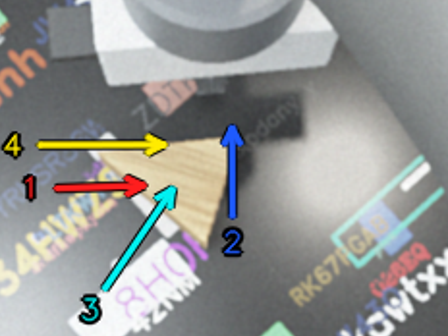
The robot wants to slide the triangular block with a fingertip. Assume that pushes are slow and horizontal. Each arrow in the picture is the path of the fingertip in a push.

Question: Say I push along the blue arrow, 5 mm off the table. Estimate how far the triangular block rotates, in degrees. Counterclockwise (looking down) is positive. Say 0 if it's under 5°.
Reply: 15
